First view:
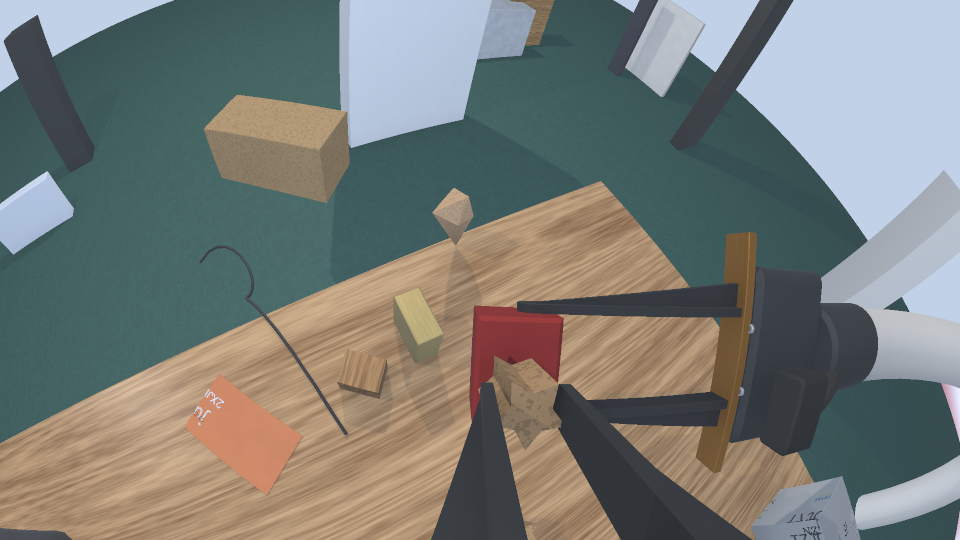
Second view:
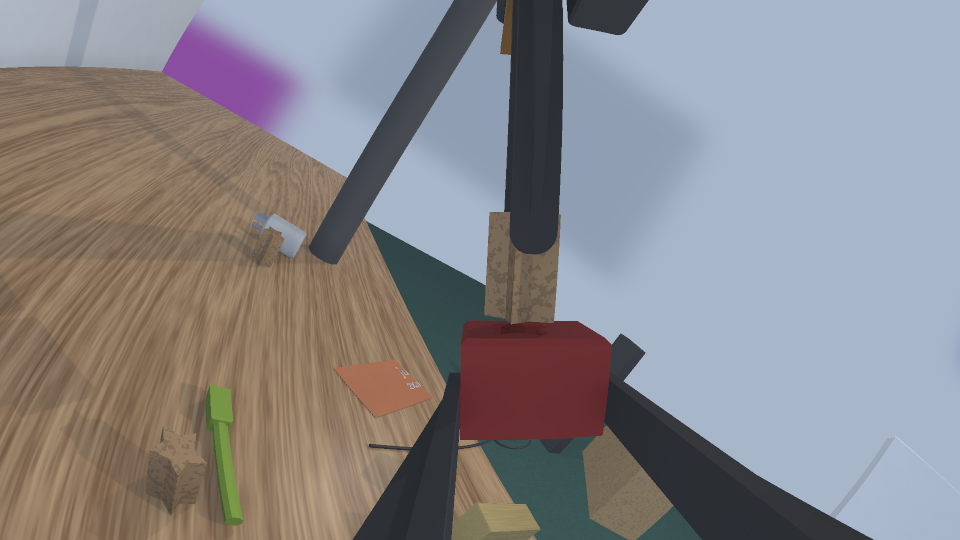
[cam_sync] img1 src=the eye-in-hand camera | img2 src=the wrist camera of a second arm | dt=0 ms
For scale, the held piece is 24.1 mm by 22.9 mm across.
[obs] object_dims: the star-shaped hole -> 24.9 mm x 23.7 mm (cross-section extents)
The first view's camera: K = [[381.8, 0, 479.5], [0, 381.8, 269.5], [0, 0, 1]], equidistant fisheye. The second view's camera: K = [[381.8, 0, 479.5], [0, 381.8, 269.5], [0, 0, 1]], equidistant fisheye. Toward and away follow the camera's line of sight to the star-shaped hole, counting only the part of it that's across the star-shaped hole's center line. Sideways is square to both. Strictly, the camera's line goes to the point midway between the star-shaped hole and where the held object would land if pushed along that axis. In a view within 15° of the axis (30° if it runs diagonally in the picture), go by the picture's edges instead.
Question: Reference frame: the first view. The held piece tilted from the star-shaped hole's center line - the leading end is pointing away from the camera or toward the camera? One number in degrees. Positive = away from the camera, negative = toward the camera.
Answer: 0

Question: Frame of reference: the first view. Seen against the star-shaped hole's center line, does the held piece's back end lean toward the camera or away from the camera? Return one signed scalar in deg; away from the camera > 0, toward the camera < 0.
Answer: 0

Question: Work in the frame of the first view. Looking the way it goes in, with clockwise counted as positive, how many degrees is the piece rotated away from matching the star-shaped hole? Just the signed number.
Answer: -15

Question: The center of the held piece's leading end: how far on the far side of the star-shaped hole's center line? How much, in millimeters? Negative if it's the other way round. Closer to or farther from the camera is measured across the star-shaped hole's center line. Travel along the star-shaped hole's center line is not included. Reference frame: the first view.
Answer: -4

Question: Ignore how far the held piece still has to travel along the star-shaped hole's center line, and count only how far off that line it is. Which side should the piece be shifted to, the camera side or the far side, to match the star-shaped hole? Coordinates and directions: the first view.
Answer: The far side, 4 mm.

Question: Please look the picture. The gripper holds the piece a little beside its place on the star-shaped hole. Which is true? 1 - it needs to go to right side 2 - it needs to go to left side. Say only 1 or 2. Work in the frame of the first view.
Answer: 1

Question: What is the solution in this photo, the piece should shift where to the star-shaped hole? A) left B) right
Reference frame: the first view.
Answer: B

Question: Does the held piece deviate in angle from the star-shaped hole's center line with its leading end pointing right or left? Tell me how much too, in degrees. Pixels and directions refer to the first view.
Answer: Left, 4 degrees

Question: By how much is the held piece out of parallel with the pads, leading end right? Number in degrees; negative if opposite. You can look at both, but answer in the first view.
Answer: -5
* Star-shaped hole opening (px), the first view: (517, 385)
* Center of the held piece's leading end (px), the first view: (509, 381)
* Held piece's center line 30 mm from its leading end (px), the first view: (527, 408)
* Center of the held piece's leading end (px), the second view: (521, 317)
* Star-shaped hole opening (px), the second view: (515, 328)
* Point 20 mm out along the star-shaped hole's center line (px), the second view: (516, 268)
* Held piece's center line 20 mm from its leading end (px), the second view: (524, 258)
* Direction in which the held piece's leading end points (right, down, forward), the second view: [-0.05, 1.00, 0.09]
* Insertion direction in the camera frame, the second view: [-0.02, 1.00, 0.03]
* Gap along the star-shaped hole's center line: 3 mm
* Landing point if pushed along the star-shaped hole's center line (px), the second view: (520, 326)
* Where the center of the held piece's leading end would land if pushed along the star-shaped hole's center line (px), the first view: (508, 379)

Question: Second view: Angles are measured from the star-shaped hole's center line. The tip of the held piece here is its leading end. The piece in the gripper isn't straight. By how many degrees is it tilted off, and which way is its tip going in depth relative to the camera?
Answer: 3°, tip away from the camera

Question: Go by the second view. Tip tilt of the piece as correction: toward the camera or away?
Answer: As correction, the tip should be tilted 3° toward the camera.
